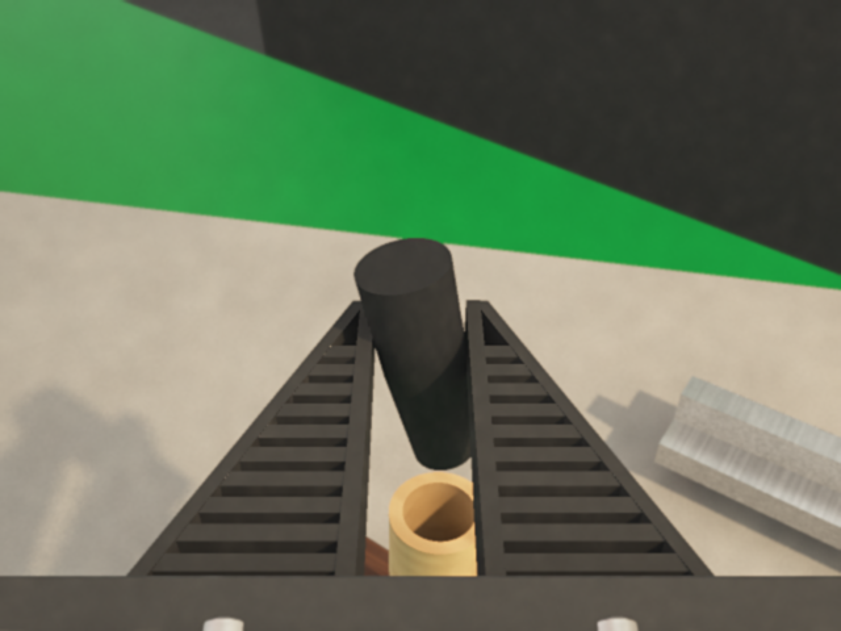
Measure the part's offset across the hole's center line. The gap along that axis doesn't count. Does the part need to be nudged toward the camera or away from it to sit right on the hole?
Away from it
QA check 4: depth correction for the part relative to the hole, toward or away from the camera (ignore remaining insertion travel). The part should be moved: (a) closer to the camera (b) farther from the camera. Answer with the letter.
b
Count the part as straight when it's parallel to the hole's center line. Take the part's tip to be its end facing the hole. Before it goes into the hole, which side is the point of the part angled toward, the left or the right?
It's angled toward the right.
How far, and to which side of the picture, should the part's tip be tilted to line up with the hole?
11° to the left
